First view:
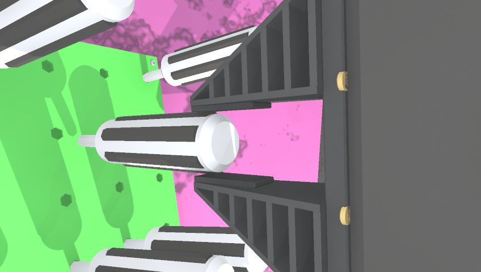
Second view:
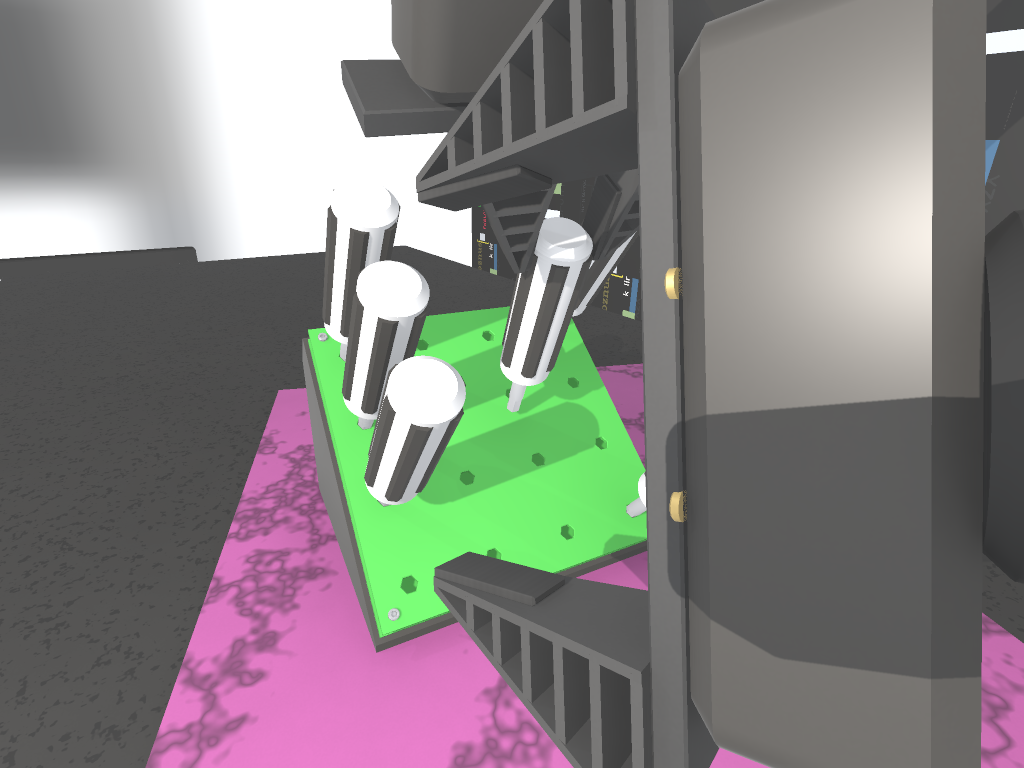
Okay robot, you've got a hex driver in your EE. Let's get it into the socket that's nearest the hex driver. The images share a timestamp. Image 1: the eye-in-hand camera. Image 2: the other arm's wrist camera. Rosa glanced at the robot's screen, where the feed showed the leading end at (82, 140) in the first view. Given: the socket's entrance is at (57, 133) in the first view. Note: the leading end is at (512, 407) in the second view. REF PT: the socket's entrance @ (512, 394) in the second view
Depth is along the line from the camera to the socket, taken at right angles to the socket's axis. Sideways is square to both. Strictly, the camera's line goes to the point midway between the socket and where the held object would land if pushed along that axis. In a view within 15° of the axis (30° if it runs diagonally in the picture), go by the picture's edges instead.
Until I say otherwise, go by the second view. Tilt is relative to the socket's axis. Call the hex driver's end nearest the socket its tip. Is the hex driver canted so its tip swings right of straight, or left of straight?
Right
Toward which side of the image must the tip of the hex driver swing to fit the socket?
Left
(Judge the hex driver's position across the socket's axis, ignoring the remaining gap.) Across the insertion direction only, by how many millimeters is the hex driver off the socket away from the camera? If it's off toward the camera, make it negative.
-10.7 mm
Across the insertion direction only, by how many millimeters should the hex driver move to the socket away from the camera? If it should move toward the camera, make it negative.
+10.7 mm
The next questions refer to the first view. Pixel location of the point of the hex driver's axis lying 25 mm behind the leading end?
(107, 141)
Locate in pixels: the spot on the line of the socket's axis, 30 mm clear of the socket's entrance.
(92, 125)
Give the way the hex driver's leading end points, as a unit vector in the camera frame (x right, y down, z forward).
[-0.80, 0.00, 0.60]
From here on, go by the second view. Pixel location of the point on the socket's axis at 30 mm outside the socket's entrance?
(532, 362)
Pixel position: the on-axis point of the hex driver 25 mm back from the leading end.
(521, 376)
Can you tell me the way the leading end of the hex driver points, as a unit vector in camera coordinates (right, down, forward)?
[-0.15, 0.60, 0.79]
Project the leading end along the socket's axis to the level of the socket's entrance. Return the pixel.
(509, 413)
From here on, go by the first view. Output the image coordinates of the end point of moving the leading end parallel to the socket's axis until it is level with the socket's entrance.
(75, 142)
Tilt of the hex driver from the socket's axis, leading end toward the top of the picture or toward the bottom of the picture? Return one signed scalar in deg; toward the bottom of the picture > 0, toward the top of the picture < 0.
-5
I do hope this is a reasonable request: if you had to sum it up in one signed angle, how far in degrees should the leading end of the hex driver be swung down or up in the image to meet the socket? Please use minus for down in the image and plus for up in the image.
-5°
